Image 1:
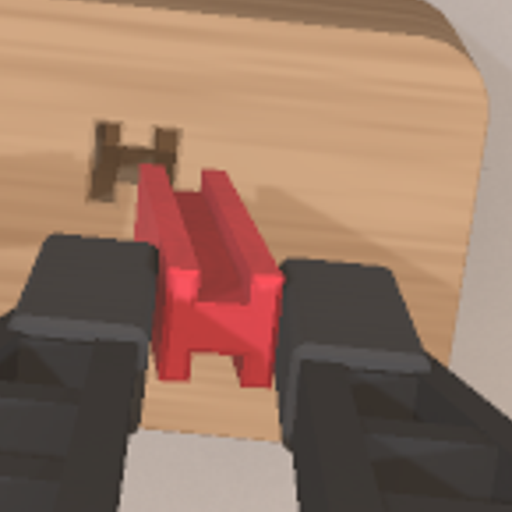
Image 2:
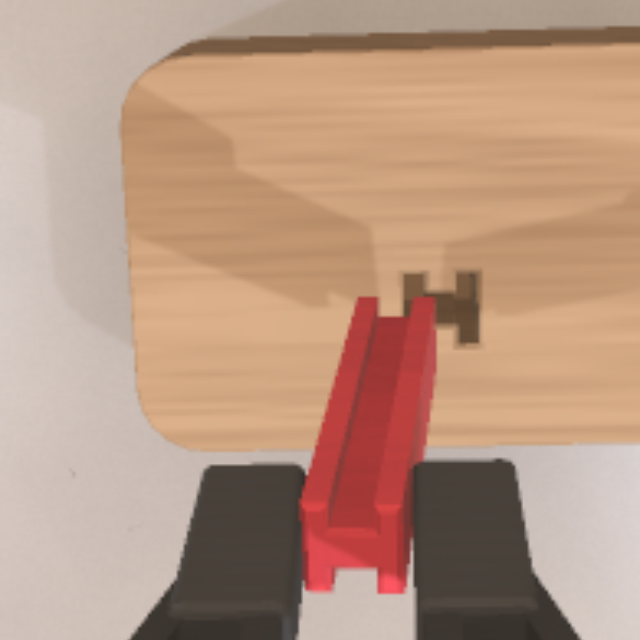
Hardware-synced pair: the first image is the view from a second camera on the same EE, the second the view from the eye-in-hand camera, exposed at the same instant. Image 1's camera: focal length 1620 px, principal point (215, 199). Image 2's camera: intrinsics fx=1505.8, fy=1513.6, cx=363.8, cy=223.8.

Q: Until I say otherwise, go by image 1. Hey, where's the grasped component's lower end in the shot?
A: (178, 208)
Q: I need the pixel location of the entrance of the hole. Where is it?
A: (133, 167)
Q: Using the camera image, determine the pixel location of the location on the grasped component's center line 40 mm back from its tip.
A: (214, 310)
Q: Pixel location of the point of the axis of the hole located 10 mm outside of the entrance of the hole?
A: (128, 196)
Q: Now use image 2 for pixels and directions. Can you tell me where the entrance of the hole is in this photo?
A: (441, 309)
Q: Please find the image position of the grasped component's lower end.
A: (397, 331)
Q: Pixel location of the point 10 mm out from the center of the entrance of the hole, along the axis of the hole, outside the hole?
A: (444, 333)
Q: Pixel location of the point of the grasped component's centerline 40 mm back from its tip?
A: (359, 516)
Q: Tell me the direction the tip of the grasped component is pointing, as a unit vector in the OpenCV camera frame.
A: [0.11, -0.34, 0.93]
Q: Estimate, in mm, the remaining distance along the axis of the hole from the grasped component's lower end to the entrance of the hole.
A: 10.5 mm
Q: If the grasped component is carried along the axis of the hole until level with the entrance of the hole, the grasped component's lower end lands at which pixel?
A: (397, 306)
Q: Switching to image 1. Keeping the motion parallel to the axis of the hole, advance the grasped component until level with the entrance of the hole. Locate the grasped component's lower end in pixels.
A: (181, 176)
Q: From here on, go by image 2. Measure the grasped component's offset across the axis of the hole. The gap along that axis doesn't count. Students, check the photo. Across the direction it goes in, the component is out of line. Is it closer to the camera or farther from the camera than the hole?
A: Closer
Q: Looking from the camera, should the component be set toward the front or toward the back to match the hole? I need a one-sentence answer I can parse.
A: It should be set toward the back.
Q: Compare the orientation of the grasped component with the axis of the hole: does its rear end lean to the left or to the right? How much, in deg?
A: Left, 5°
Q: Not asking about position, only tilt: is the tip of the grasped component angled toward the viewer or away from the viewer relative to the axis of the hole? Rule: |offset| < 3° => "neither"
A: Toward
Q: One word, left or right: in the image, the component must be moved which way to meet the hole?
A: right
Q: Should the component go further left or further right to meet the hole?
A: right
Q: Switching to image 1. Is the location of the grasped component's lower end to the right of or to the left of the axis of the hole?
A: Right
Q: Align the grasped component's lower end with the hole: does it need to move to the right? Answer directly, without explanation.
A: No
